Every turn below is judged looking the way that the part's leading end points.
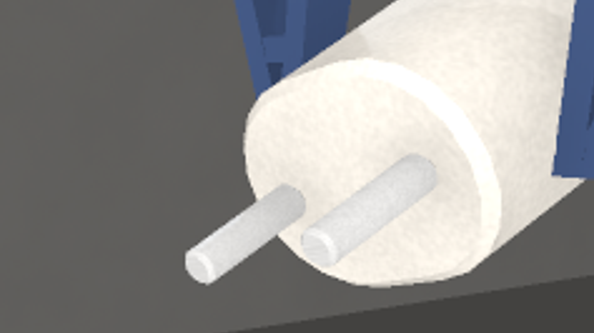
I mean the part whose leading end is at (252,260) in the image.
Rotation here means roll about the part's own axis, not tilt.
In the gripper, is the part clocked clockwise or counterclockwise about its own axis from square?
clockwise
